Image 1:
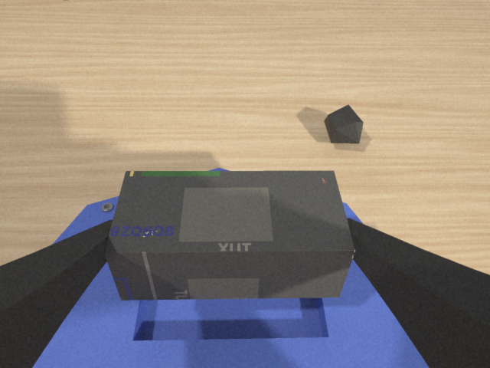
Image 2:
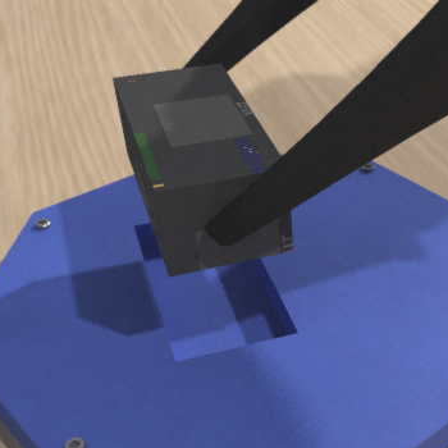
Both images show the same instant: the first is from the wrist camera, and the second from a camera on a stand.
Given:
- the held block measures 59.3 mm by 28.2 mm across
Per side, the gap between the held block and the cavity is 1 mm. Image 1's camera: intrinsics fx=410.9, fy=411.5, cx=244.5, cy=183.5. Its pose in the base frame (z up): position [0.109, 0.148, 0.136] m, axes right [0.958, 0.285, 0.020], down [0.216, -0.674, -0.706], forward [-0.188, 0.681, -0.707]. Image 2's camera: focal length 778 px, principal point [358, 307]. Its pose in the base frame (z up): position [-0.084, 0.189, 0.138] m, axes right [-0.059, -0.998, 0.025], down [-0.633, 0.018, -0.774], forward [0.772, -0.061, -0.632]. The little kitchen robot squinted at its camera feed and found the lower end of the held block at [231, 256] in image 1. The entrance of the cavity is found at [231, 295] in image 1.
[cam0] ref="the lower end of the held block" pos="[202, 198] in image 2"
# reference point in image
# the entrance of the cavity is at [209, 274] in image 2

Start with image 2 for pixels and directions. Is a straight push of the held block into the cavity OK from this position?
Yes. It's lined up and straight, so slide it straight in.
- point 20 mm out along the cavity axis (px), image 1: [231, 261]
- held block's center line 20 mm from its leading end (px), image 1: [230, 211]
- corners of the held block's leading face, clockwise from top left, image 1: [137, 220], [322, 219], [339, 297], [121, 300]
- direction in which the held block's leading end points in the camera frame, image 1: [-0.02, 0.71, 0.70]
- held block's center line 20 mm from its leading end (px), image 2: [193, 124]
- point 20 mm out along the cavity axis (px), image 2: [201, 211]
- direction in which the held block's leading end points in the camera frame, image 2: [-0.01, 0.77, 0.63]
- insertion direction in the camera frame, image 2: [-0.02, 0.77, 0.63]
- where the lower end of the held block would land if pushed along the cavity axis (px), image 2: [211, 274]
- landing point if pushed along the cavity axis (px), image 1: [231, 297]
